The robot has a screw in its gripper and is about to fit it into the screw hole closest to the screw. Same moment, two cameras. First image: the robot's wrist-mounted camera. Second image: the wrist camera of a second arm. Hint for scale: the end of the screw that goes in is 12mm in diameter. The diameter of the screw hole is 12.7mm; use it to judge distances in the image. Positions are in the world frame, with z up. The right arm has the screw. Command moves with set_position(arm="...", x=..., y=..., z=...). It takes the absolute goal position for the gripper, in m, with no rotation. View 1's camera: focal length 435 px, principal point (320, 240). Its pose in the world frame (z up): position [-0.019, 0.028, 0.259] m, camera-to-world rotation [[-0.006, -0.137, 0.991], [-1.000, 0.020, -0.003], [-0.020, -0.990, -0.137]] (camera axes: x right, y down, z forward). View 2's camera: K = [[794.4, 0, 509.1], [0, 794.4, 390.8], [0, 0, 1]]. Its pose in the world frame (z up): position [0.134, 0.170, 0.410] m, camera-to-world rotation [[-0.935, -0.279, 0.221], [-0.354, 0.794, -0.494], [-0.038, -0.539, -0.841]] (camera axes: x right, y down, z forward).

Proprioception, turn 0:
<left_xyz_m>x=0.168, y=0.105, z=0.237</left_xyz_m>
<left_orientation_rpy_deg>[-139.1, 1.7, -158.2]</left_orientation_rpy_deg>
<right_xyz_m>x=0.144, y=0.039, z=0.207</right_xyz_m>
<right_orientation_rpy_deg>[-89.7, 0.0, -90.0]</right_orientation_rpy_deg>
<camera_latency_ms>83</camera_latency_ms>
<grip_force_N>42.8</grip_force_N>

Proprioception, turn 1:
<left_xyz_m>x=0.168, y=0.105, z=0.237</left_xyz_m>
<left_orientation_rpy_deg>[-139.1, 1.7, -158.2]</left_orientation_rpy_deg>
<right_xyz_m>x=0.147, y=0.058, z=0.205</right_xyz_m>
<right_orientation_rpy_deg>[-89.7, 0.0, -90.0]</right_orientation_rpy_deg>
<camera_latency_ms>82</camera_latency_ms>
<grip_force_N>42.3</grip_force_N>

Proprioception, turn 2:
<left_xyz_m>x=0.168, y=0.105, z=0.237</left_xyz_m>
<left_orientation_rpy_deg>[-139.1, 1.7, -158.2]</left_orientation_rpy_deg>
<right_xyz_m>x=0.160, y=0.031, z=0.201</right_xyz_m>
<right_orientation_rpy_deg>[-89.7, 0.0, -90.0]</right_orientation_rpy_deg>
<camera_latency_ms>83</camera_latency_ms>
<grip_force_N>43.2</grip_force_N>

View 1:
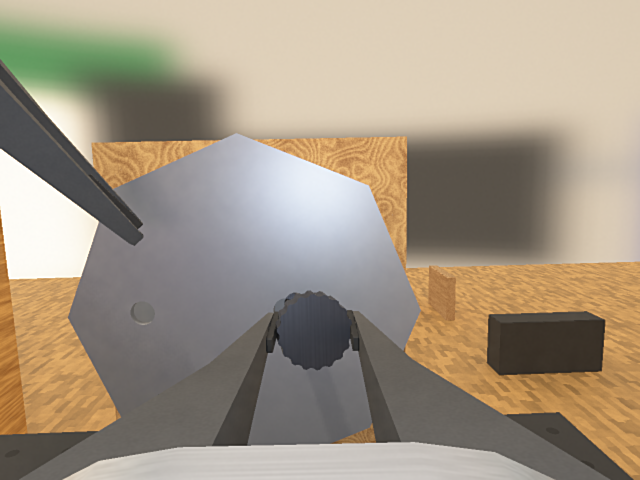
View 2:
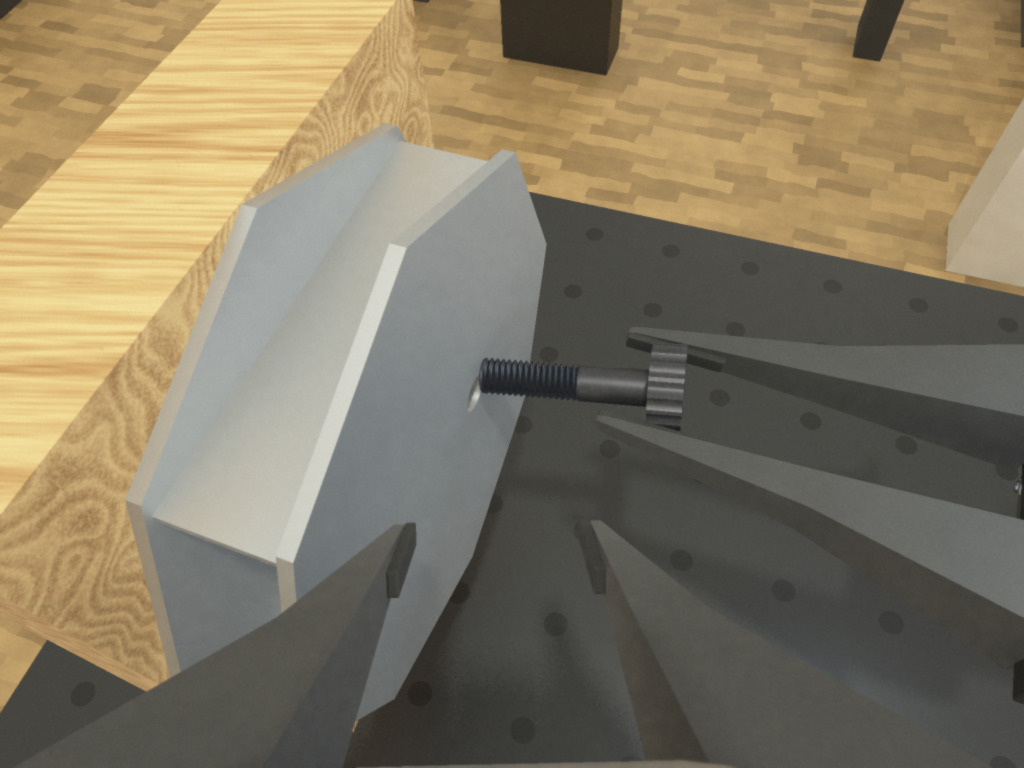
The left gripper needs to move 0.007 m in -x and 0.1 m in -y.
set_position(arm="left", x=0.161, y=0.005, z=0.237)

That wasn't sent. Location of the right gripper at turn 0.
x=0.144, y=0.039, z=0.207
